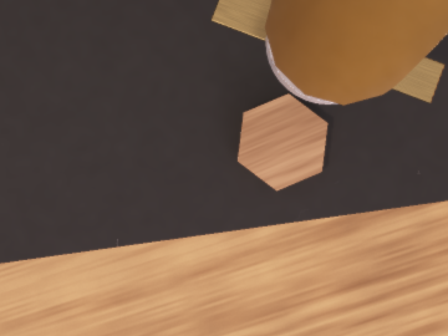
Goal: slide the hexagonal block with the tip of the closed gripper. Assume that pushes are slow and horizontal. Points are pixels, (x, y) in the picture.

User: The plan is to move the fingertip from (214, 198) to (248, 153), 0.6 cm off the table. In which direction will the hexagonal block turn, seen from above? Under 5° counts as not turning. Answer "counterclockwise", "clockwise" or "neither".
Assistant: clockwise
